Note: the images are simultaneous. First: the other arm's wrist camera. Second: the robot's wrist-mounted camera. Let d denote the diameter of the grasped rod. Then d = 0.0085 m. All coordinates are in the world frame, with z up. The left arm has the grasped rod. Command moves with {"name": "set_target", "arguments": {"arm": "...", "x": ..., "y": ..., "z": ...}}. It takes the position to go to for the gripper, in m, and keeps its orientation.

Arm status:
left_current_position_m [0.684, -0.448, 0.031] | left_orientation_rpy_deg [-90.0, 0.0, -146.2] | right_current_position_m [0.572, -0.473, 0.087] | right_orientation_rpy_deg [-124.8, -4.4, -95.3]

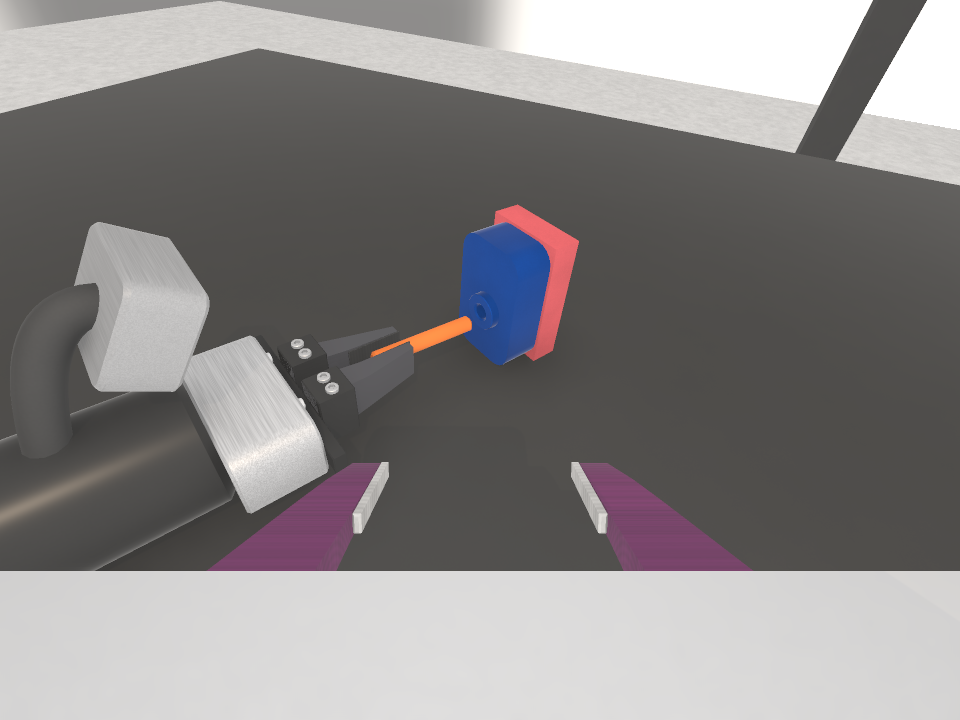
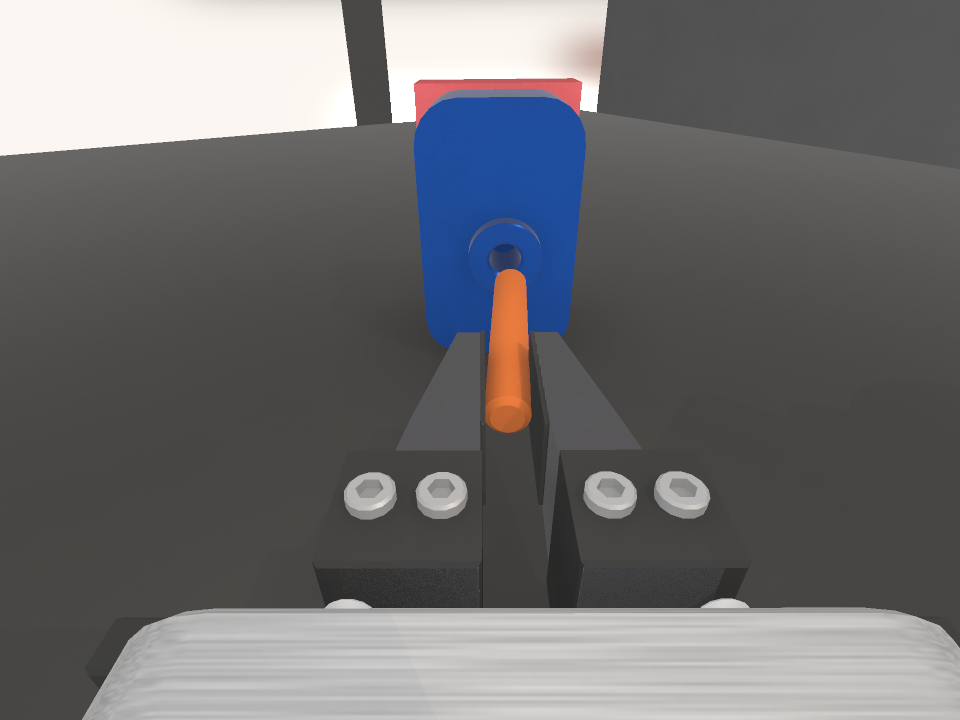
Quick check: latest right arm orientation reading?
[-124.8, -4.4, -95.3]

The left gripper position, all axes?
[0.684, -0.448, 0.031]

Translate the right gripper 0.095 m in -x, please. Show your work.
Now at [0.572, -0.473, 0.087]
Move by [-0.095, 0.000, 0.000]
x: 0.572 - 0.095 = 0.477
y: -0.473 + 0.000 = -0.473
z: 0.087 + 0.000 = 0.087
Answer: {"name": "set_target", "arguments": {"arm": "right", "x": 0.477, "y": -0.473, "z": 0.087}}
